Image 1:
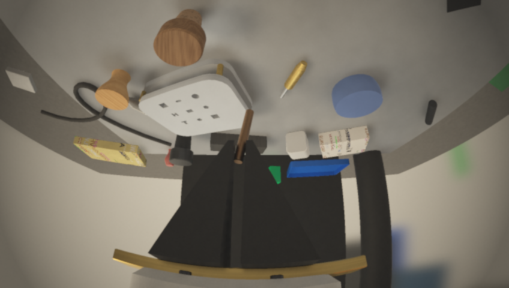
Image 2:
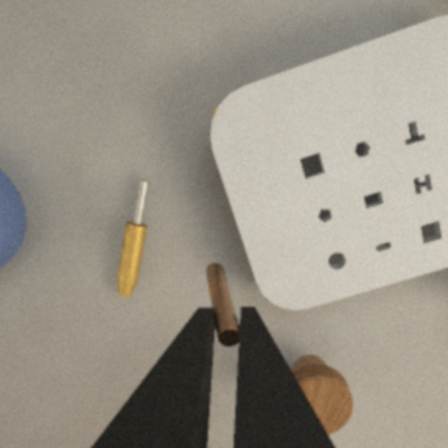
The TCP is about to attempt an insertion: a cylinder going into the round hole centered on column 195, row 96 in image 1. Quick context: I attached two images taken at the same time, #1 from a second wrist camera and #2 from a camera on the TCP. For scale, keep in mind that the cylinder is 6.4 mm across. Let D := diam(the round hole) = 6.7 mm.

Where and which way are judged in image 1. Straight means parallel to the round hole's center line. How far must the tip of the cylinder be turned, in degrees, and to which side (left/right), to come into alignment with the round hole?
12 degrees, left
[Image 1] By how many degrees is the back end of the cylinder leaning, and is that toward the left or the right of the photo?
12°, toward the left.
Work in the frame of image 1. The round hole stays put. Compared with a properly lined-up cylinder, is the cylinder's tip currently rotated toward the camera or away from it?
The tip is rotated 7° away from the camera.
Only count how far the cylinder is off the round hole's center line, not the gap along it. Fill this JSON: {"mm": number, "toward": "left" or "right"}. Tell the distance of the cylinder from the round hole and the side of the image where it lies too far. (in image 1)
{"mm": 44.0, "toward": "right"}
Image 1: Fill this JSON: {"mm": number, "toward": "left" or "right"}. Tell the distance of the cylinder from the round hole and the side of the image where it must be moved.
{"mm": 44.0, "toward": "left"}
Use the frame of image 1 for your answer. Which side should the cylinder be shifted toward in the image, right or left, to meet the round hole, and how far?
Left, 44.0 mm
